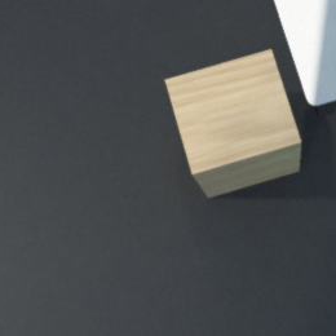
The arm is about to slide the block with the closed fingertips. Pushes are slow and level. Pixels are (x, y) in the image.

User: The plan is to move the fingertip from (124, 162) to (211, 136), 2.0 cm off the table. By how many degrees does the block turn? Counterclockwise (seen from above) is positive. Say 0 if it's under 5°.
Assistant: 0
